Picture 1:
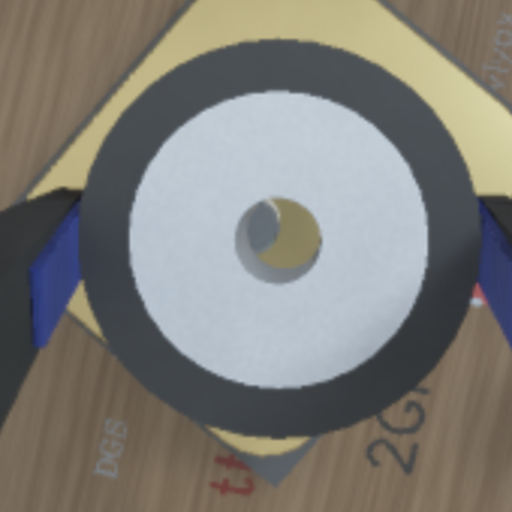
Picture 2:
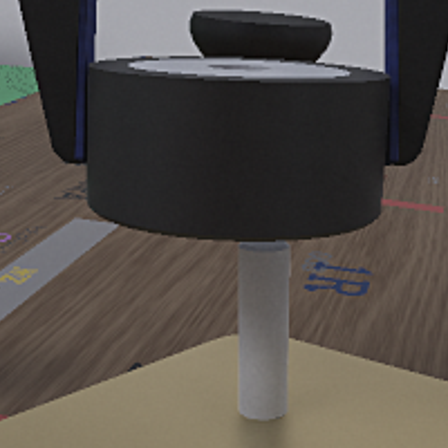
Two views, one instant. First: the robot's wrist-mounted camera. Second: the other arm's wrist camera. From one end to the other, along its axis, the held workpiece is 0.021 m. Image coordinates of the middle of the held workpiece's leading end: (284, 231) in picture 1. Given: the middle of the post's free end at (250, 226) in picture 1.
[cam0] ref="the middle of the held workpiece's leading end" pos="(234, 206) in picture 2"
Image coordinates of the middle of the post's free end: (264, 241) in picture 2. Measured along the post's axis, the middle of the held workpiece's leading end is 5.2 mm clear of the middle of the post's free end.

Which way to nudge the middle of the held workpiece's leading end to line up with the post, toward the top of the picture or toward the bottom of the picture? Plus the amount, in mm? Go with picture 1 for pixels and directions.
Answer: Up, 0.4 mm
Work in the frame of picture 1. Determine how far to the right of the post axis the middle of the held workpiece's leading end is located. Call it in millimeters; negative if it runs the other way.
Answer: 4.4
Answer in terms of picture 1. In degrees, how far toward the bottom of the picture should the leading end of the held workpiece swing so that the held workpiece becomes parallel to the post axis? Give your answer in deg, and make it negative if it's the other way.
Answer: 0
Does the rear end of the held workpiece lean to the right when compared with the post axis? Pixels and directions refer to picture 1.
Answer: No
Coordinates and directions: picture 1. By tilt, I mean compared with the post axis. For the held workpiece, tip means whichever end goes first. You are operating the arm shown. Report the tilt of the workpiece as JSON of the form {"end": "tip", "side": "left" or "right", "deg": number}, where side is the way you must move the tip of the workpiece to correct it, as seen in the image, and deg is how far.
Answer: {"end": "tip", "side": "left", "deg": 2}
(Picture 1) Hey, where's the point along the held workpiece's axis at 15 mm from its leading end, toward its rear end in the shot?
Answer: (279, 238)
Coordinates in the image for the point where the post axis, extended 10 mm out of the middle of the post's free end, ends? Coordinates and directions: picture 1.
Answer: (247, 230)
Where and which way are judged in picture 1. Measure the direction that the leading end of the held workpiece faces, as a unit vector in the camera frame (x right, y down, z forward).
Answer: [0.02, 0.17, 0.99]
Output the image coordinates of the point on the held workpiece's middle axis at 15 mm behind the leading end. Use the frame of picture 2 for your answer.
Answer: (238, 105)
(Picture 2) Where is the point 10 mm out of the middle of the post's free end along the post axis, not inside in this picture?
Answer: (264, 175)
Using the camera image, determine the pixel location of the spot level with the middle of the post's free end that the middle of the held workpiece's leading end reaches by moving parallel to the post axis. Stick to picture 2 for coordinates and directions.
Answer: (234, 241)
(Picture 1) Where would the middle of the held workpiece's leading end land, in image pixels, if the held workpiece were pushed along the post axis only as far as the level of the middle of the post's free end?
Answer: (284, 229)
